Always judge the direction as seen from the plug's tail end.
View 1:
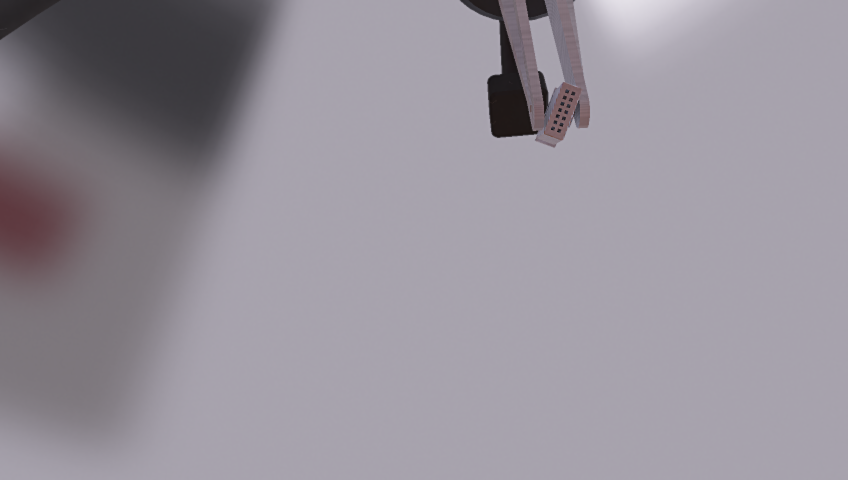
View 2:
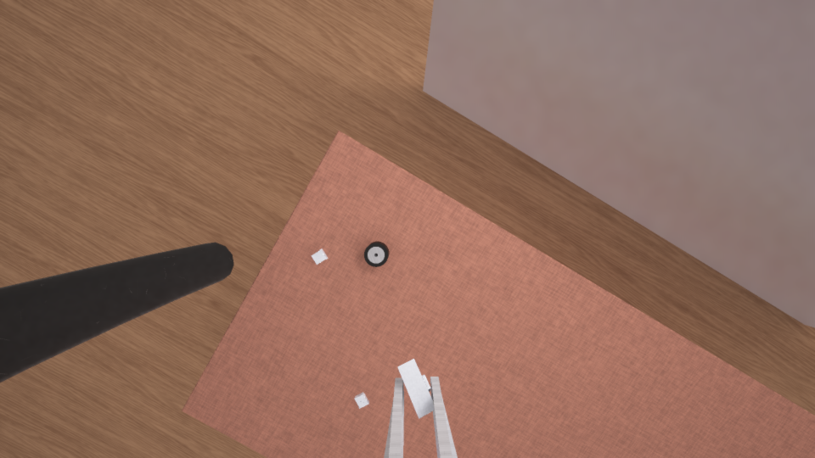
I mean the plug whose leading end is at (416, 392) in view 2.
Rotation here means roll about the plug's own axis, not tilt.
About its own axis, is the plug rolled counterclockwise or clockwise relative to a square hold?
counterclockwise
